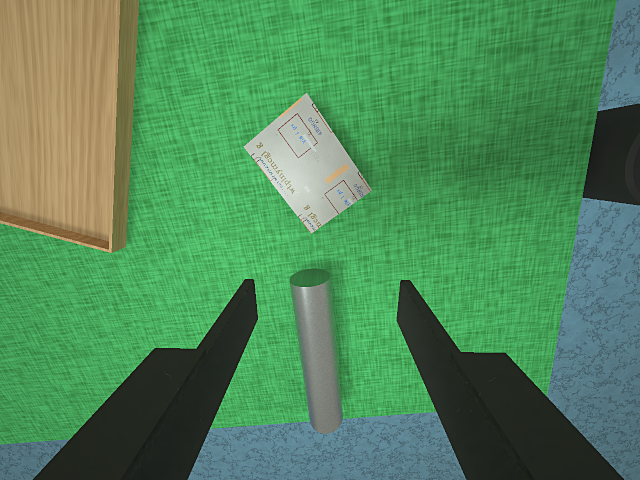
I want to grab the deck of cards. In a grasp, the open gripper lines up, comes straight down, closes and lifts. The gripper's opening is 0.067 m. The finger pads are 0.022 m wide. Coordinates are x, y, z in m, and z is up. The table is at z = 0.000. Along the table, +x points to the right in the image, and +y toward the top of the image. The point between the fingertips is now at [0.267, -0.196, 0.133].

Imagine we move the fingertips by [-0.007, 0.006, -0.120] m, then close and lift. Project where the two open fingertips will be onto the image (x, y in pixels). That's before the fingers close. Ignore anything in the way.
[283, 225] and [354, 225]

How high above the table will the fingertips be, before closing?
0.013 m

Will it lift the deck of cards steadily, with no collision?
No.

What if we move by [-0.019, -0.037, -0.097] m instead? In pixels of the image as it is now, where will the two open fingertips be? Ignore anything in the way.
[267, 277] and [342, 278]

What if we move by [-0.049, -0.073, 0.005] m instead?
[177, 418] and [296, 420]

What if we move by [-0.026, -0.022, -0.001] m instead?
[210, 335] and [341, 337]

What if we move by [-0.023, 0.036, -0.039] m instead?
[231, 208] and [345, 208]
